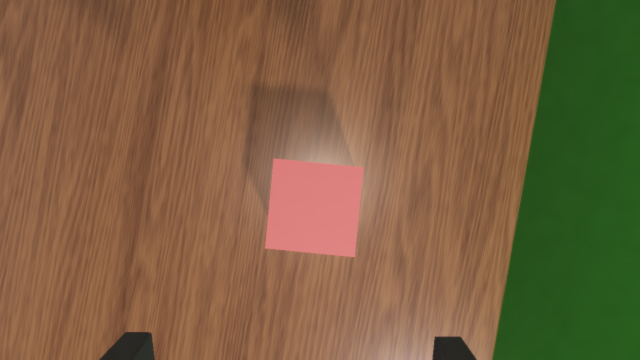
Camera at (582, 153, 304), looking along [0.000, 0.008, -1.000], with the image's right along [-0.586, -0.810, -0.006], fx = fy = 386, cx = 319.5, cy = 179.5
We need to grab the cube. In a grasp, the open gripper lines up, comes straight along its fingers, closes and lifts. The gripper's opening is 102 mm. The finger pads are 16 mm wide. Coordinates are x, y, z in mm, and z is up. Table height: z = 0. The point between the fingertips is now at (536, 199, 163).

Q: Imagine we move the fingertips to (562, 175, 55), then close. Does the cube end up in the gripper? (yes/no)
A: yes

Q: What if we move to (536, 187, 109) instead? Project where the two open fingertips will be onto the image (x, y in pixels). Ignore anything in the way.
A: (220, 288) and (421, 291)

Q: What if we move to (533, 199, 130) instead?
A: (189, 322) and (415, 326)

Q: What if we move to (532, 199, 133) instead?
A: (189, 328) and (418, 332)
